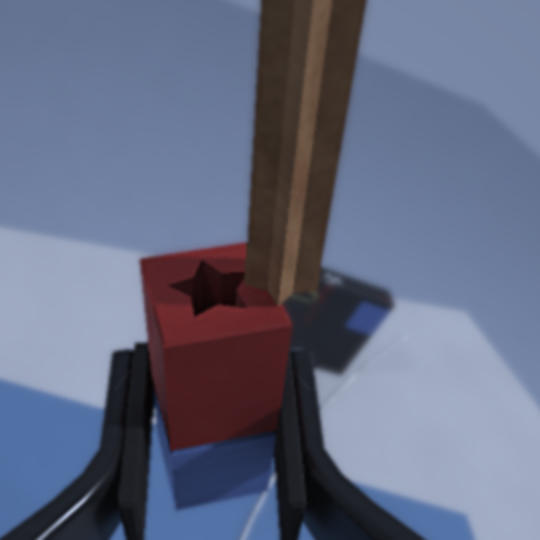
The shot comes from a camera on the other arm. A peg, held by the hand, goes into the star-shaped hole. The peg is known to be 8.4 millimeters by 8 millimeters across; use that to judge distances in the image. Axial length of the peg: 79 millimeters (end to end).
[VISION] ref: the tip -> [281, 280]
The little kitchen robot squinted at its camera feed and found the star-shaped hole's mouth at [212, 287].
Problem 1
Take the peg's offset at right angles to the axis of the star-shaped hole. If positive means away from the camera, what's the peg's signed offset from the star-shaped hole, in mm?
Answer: +1.9 mm

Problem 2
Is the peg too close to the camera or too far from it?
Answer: Too far

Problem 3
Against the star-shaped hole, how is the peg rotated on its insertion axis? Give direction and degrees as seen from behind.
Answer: Anticlockwise 14°

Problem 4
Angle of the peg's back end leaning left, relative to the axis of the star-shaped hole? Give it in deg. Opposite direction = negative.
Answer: 0

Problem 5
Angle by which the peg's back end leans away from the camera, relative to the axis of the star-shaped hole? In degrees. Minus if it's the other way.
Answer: 0

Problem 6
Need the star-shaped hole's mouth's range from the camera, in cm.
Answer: 7.7 cm

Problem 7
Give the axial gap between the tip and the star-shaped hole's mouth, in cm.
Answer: 0.01 cm

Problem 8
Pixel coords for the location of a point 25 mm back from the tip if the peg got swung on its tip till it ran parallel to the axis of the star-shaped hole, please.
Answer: [306, 64]

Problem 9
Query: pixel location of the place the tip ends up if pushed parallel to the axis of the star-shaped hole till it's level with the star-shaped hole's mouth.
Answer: [281, 280]
